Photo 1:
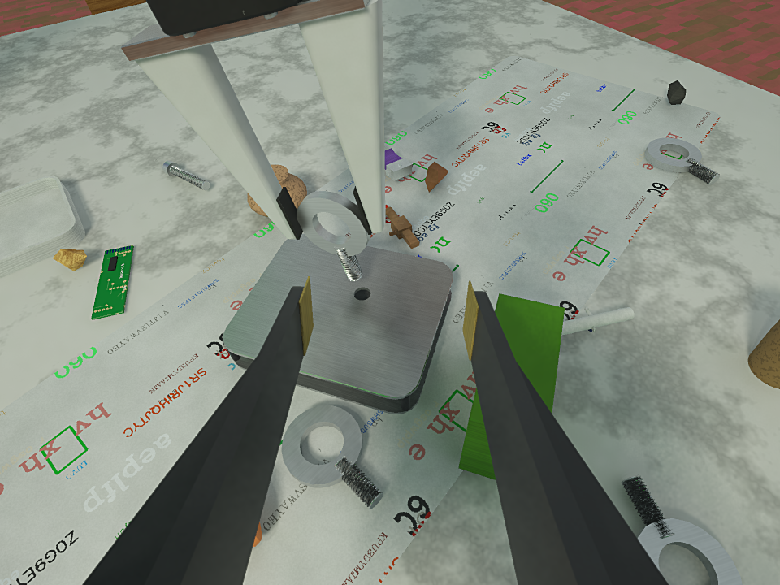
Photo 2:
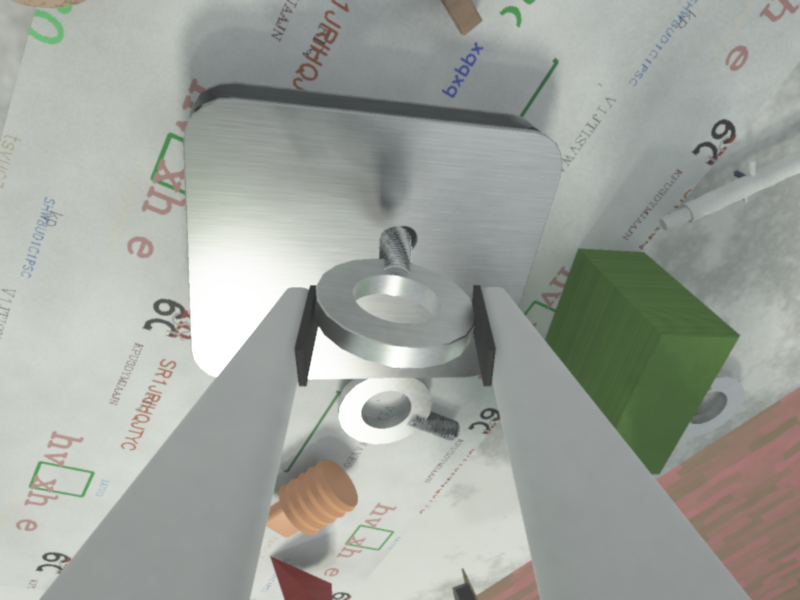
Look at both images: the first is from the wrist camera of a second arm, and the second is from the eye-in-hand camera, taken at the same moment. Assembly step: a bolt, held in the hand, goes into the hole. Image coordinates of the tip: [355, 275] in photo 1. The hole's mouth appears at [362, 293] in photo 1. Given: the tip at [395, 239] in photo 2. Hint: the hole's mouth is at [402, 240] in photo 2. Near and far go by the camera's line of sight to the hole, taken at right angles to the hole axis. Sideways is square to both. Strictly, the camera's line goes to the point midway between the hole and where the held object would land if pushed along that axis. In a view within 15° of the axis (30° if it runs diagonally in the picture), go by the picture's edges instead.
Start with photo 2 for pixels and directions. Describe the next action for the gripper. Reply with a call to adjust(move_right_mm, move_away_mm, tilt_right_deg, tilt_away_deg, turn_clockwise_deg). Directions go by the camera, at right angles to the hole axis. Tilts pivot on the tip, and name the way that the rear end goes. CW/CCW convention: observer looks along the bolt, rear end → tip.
adjust(2.1, 6.9, 10, 6, 0)
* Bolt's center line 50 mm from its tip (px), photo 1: [327, 210]
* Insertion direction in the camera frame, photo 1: [0.05, 0.63, 0.77]
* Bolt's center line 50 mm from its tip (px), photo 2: [395, 330]
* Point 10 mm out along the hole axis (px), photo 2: [409, 254]
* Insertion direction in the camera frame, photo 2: [-0.20, -0.55, 0.81]
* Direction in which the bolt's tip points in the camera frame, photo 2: [0.00, -0.54, 0.84]
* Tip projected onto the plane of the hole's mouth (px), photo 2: [389, 226]
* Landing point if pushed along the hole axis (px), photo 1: [357, 286]

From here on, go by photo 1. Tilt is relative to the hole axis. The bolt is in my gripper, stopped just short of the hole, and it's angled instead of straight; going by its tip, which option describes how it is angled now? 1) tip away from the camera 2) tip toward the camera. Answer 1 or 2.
2

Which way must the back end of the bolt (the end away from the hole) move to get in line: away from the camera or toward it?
Toward it

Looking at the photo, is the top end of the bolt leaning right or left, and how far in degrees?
Left, 10.2°

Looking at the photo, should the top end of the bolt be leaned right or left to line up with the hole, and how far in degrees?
Right, 10.2°
